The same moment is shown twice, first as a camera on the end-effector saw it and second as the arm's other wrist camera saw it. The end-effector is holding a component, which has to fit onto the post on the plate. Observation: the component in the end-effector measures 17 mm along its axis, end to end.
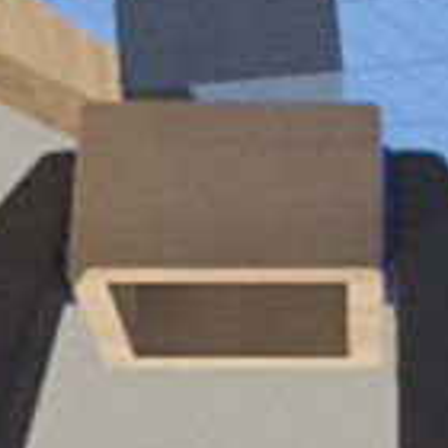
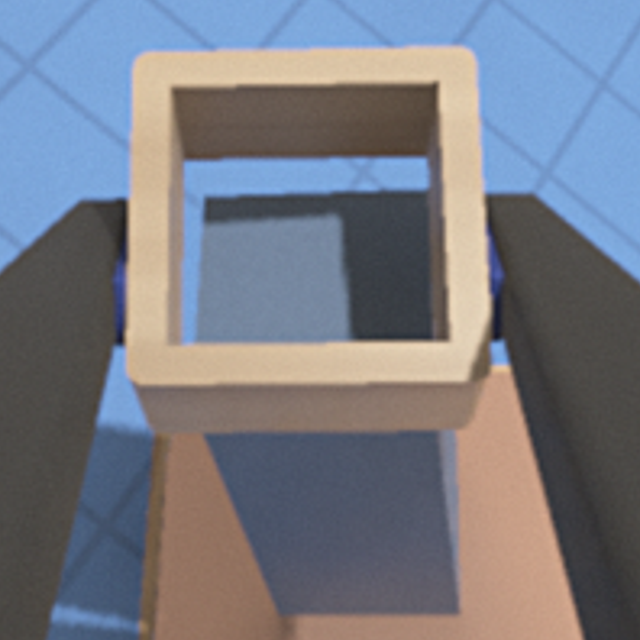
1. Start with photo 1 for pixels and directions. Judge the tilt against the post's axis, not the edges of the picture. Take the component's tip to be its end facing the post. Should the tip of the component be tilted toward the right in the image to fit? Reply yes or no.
no
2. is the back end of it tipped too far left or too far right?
left
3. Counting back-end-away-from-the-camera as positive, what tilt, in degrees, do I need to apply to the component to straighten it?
10 degrees
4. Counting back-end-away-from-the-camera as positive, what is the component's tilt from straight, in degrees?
-10 degrees
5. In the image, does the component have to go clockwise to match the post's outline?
Yes.
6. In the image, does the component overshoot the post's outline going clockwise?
No.
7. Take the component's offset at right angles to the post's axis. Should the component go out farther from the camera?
Yes
